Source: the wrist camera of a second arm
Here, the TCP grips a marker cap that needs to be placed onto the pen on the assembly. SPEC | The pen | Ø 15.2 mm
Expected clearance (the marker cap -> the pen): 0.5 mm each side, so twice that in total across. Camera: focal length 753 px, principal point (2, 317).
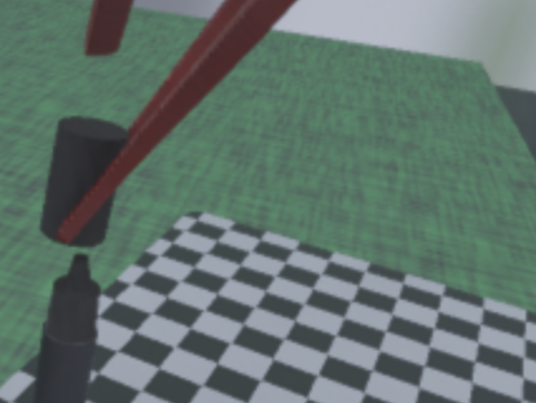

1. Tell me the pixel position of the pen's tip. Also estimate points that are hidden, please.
(81, 257)
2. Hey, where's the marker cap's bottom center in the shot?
(72, 233)
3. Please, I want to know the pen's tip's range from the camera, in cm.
21.1 cm
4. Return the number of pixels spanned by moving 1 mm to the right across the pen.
3.6
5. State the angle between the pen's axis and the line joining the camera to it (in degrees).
62°
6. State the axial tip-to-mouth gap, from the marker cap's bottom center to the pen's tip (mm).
5.7 mm
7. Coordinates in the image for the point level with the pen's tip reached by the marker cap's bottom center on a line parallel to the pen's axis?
(69, 251)
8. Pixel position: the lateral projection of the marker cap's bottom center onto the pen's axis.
(84, 238)
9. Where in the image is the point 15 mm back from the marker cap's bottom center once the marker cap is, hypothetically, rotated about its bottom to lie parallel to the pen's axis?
(79, 182)
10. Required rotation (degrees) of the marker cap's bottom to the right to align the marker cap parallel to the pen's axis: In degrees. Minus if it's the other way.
3
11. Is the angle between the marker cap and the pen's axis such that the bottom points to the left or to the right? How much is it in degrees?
left, 3°
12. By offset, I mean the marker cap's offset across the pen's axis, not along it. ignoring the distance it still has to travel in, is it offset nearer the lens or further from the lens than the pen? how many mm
further from the lens, 2.5 mm
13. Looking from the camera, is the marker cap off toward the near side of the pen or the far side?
Far side
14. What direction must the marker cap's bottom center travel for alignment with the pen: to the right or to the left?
right
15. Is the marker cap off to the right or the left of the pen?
It's off to the left.
